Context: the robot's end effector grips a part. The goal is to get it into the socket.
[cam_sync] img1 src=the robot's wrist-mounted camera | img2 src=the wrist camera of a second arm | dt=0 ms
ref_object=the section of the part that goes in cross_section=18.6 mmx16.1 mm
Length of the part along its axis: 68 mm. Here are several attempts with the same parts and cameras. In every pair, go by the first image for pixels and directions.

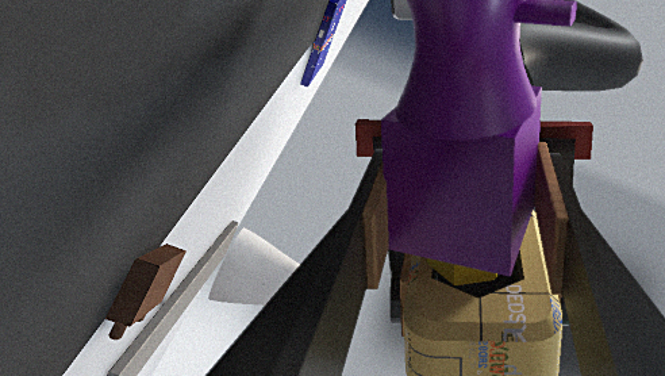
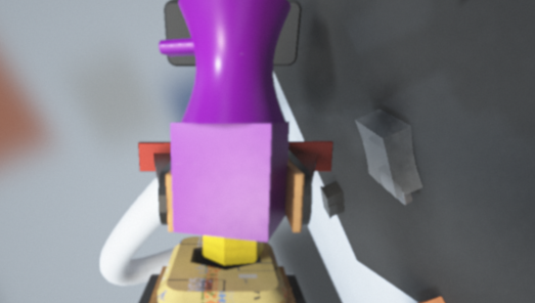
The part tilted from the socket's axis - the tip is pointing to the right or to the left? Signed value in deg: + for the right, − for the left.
+0.4

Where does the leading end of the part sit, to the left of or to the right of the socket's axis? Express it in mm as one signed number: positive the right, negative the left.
-2.3

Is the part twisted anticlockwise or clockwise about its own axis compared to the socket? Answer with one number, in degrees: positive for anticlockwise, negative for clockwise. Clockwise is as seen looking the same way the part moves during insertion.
-17.8

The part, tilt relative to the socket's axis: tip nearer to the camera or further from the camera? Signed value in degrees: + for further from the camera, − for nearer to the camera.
0.0

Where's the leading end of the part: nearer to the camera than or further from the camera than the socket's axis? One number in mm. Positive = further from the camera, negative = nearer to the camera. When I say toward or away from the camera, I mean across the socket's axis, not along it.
0.0

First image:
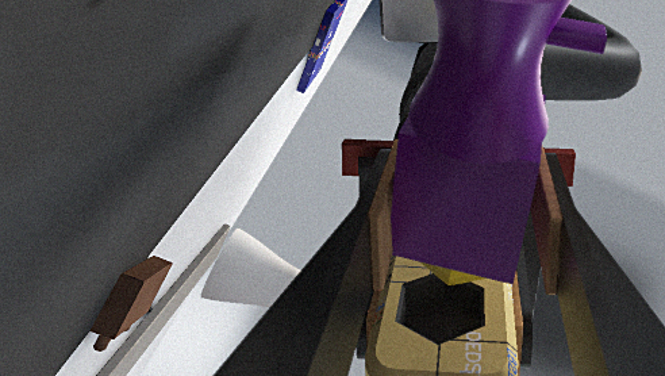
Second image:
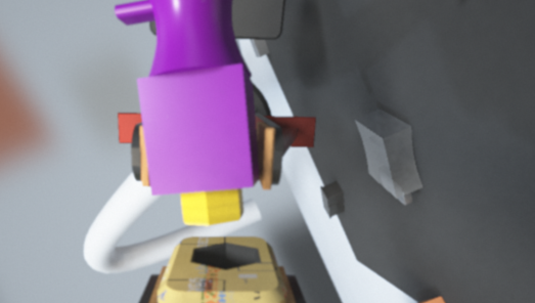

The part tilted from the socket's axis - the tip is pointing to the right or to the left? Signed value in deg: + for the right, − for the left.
-5.3

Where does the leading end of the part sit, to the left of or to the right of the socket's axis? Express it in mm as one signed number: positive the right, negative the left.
+3.1

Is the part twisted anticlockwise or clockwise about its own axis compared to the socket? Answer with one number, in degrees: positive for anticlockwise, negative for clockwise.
-8.6

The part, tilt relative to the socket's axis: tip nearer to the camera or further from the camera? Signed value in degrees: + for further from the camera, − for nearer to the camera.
+5.6

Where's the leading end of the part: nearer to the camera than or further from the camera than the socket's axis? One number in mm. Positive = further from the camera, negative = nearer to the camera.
+2.2

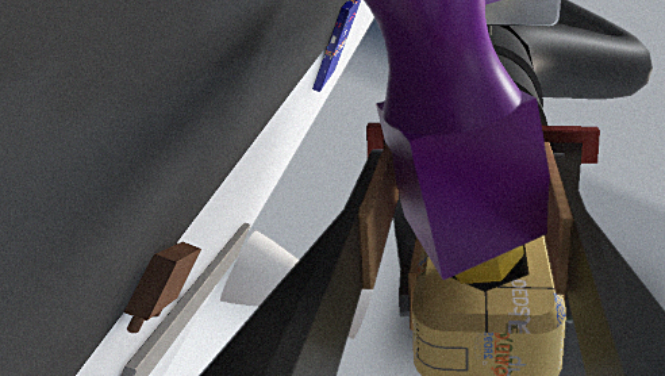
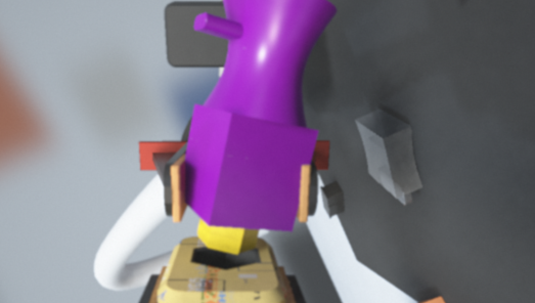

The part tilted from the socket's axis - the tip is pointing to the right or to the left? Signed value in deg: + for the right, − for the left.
+11.9

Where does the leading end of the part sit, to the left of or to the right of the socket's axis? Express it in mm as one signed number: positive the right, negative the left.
+0.2

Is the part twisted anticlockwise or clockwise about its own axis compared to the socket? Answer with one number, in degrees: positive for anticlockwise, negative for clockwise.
+23.8

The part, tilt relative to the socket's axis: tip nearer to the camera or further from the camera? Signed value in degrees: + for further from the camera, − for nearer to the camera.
-0.7

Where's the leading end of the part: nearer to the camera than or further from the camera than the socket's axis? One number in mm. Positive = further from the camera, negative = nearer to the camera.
-4.2

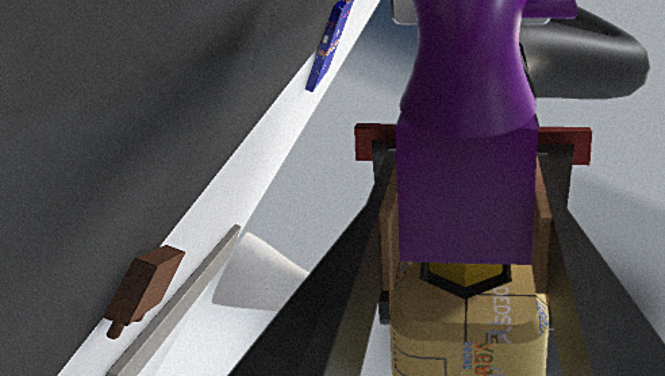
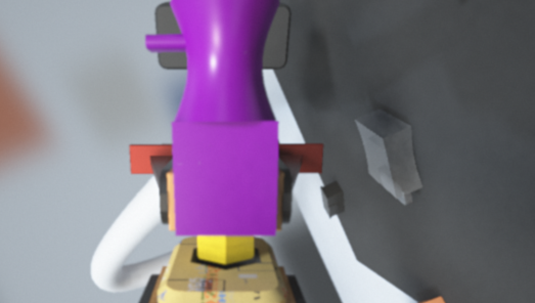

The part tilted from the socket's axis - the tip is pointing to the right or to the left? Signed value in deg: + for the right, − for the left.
0.0

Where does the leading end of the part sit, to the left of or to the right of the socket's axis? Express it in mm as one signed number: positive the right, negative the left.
0.0

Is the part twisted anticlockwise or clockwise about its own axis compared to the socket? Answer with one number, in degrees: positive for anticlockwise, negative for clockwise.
0.0

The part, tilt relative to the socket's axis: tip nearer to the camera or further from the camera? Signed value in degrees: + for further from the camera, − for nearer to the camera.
0.0

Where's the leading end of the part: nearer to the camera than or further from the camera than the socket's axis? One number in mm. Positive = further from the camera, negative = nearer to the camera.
0.0

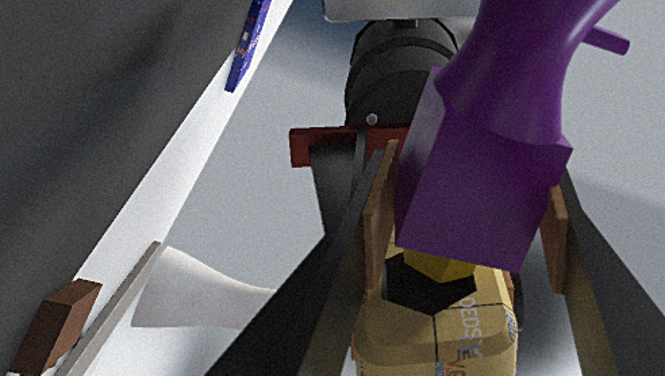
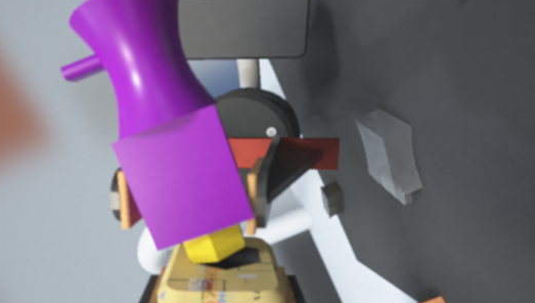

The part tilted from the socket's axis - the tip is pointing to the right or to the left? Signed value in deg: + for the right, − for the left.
-19.4

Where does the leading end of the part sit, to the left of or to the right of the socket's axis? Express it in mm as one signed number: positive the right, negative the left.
+1.8

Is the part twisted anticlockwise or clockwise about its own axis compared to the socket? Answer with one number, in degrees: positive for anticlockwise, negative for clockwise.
+0.2

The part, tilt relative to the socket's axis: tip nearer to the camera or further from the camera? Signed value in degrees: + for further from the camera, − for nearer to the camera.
-3.0

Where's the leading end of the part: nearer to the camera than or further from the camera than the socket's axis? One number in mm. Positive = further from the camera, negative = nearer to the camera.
+2.8

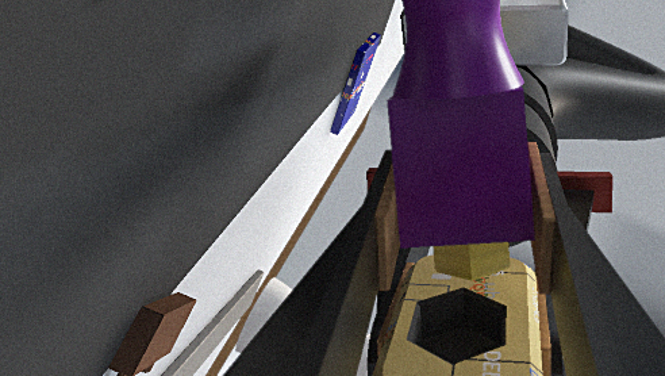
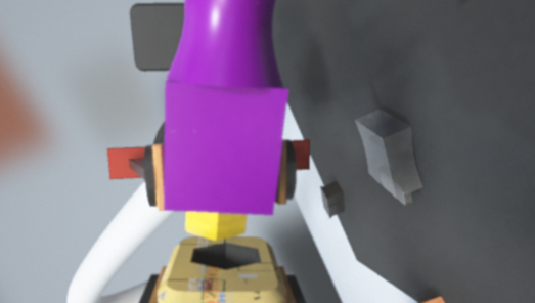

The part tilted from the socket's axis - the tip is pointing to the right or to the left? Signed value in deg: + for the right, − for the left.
+3.3

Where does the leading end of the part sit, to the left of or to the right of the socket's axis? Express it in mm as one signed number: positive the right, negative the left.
+3.6

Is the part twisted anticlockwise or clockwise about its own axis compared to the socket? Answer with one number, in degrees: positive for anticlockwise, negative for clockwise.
+3.1

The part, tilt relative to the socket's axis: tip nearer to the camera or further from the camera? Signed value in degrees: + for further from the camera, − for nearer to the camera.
-8.3

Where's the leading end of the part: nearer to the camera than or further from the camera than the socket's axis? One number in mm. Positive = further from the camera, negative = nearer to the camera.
+5.7
